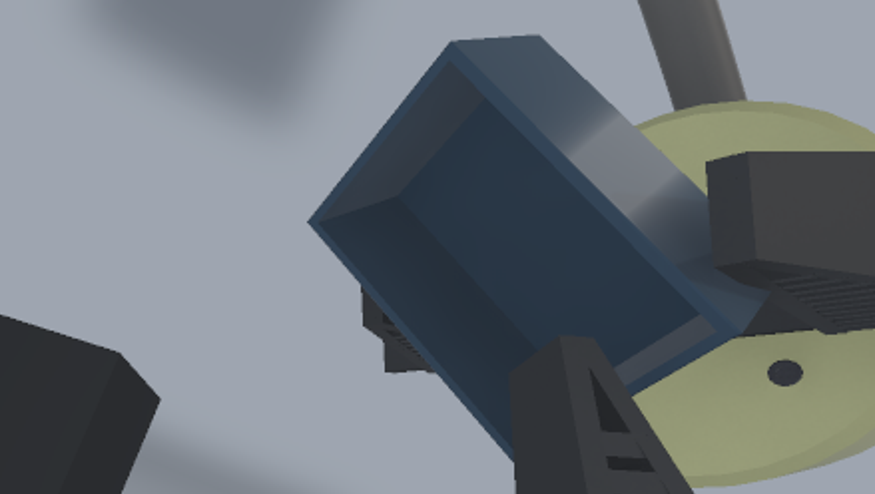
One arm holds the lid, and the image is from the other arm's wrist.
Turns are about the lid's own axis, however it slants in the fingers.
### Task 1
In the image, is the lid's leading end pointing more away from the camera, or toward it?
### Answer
toward
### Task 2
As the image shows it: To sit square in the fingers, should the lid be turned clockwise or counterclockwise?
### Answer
clockwise
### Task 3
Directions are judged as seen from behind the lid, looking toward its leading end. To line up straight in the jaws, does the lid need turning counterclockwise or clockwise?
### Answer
counterclockwise
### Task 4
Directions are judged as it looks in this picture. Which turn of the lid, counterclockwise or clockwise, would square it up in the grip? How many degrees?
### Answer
clockwise, 28.8°
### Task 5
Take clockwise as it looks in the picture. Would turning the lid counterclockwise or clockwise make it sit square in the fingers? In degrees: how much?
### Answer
clockwise, 28.8°
